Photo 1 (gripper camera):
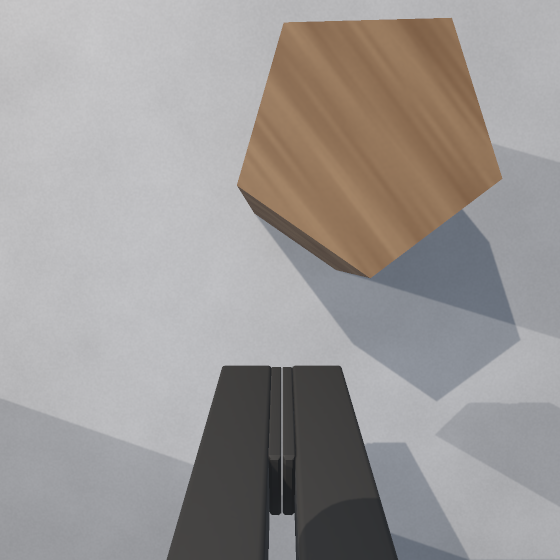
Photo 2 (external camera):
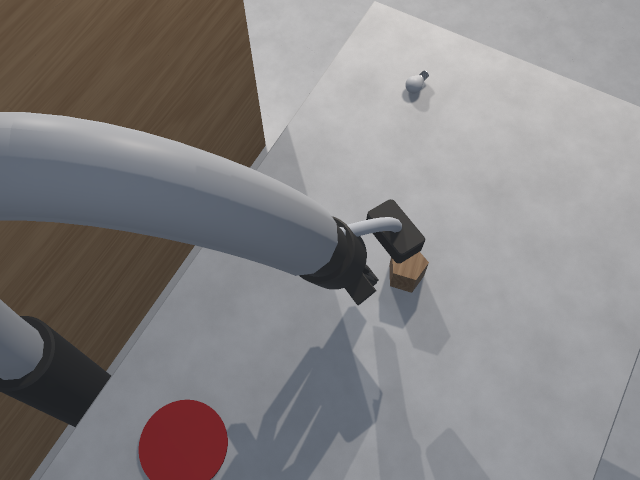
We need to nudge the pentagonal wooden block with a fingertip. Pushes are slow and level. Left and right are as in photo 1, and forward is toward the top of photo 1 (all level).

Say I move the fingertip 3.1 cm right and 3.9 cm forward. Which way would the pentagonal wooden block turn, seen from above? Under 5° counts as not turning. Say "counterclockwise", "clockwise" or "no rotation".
counterclockwise

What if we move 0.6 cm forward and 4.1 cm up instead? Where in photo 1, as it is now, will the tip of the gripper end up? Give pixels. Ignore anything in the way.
(282, 485)
